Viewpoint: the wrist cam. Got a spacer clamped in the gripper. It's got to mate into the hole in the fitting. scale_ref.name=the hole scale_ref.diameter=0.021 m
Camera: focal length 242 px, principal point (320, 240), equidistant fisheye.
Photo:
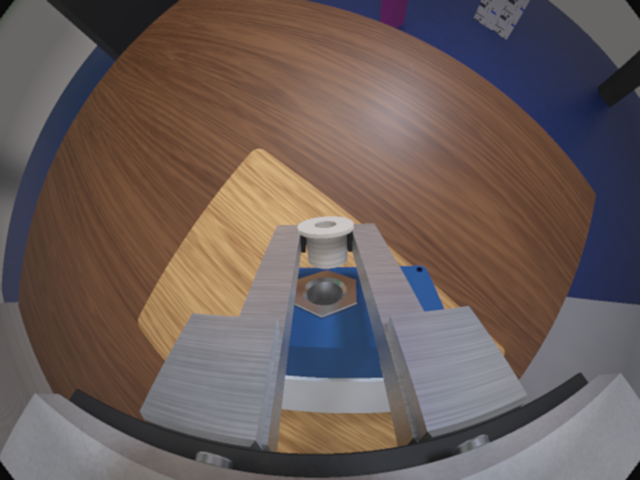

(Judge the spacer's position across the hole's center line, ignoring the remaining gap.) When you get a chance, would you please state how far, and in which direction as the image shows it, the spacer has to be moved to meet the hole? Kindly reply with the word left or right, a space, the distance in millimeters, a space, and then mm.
left 2.7 mm
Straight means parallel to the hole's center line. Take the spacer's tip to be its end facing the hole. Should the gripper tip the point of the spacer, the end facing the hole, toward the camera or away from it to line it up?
Away from it
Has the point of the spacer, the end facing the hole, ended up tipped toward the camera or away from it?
Toward the camera
